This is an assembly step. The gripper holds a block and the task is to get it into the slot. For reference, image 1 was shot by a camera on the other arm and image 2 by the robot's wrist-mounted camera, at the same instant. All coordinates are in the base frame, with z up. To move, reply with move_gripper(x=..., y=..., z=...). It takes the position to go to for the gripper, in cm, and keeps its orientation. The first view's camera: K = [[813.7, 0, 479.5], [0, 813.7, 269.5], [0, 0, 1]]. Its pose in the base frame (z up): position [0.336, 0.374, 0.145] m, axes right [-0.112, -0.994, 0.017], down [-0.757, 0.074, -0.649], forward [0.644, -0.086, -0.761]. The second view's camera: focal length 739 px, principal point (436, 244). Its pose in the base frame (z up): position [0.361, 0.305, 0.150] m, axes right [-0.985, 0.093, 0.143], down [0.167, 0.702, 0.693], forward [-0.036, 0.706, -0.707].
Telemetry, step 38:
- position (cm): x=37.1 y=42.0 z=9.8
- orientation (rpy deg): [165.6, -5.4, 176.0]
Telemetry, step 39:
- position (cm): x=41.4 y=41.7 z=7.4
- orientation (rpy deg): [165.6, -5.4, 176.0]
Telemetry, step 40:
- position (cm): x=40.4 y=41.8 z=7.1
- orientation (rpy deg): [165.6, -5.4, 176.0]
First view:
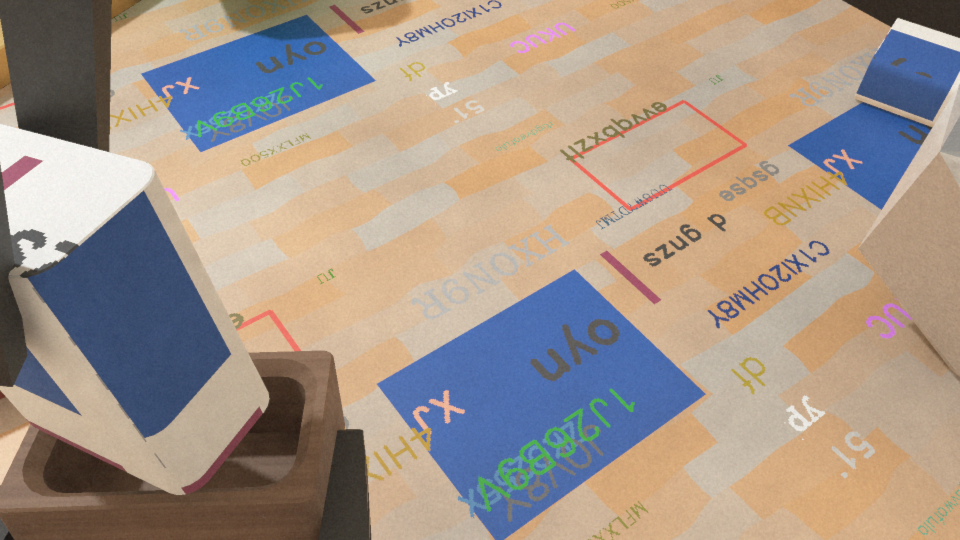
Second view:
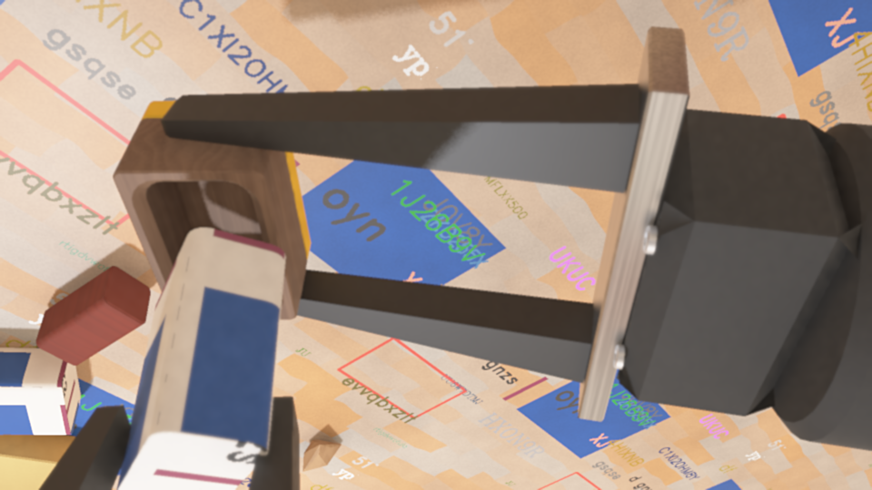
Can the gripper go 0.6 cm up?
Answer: move_gripper(x=40.4, y=41.8, z=7.7)

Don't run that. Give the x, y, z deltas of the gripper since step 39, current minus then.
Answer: x=-1.0 y=0.1 z=-0.3

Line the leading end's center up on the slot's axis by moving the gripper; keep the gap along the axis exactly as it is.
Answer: move_gripper(x=40.6, y=41.6, z=7.1)
